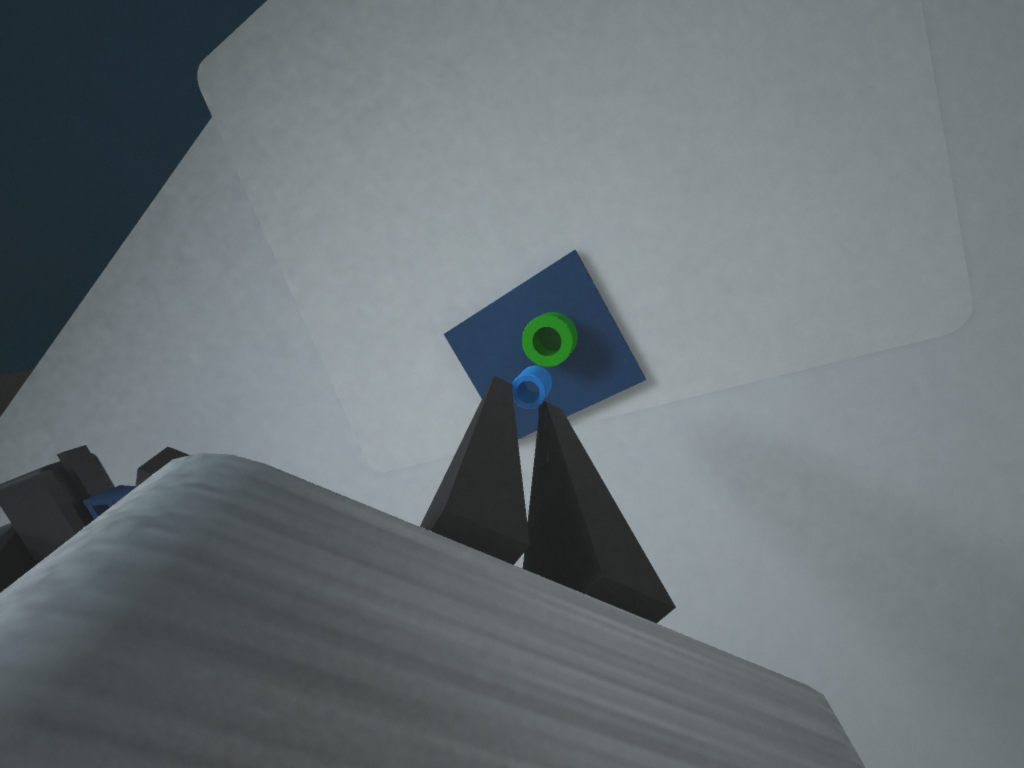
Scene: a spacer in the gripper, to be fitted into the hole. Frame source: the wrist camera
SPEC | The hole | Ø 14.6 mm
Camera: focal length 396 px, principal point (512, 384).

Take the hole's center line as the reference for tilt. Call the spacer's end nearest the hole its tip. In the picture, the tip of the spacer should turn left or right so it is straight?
right
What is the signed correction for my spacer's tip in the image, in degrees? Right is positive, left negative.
3.2°
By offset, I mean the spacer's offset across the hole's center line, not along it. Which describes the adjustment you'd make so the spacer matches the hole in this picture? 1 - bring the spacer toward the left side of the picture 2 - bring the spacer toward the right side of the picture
1
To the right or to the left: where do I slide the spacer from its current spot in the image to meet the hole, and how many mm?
To the left, 4.9 mm
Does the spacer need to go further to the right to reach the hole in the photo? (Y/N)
N
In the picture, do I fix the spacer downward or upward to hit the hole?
Fix it upward in the picture.
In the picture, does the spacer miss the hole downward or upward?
It misses downward in the picture.
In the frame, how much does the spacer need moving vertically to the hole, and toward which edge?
8.7 mm, toward the top edge
